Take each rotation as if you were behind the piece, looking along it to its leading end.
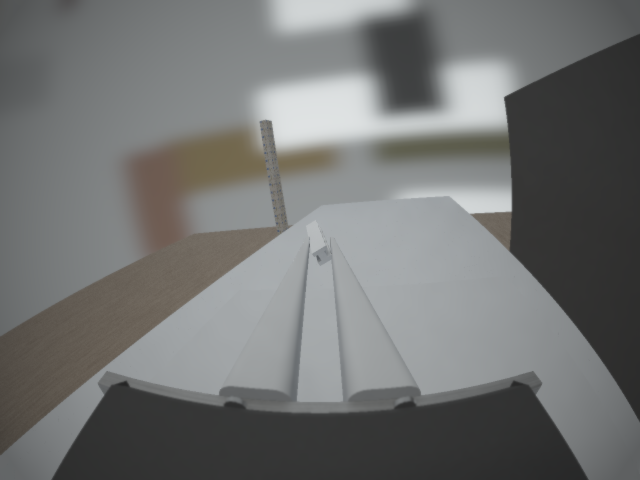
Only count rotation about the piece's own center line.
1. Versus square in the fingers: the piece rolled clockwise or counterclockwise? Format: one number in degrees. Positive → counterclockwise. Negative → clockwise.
+31
